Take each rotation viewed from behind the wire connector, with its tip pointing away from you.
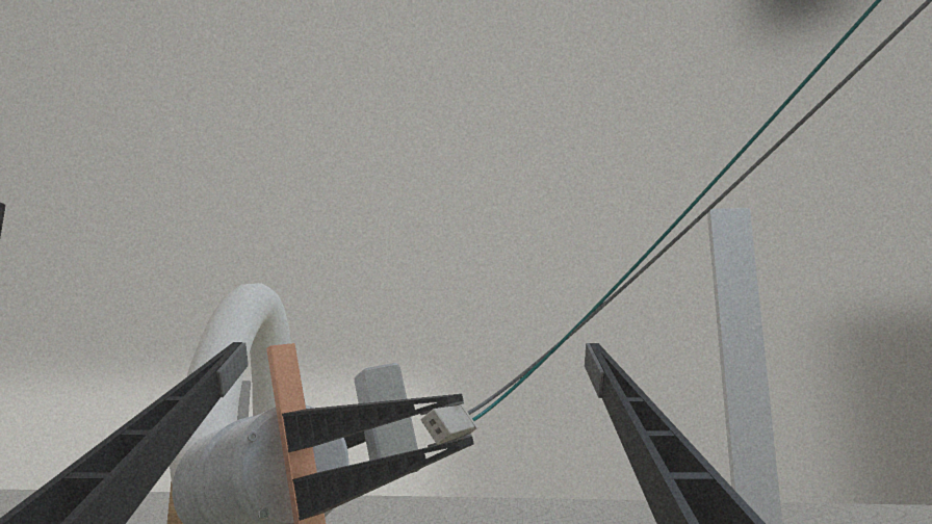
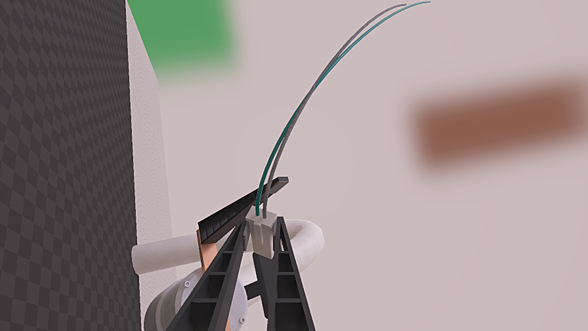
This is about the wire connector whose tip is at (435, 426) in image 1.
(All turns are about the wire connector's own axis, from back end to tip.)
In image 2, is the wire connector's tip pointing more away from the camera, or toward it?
away

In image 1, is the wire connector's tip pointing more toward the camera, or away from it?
toward

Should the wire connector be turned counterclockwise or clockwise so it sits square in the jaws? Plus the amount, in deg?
counterclockwise, 22°
